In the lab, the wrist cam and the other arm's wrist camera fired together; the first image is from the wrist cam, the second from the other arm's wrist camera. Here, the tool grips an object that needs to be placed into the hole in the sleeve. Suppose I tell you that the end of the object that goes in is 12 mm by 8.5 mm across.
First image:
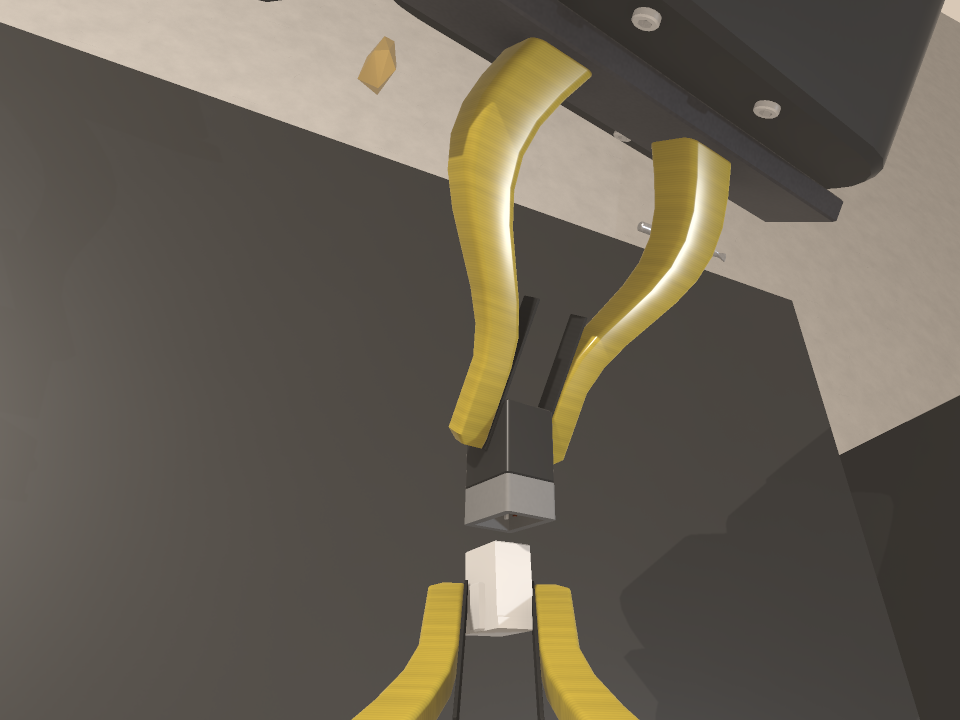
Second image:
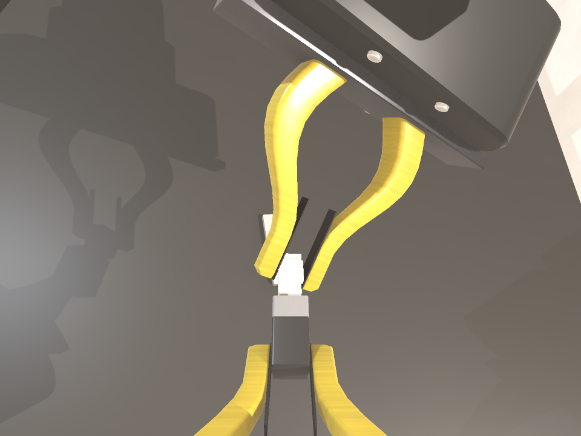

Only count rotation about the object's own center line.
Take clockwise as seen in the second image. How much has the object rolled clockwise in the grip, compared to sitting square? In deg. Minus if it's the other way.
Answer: -32
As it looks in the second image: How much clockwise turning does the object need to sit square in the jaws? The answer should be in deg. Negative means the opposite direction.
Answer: 32
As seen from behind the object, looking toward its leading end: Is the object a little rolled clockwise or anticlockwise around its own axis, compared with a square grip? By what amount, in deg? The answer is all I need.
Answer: Clockwise, 32°
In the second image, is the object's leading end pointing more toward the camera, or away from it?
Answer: Toward
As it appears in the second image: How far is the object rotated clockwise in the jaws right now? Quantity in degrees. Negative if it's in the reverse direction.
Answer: -32
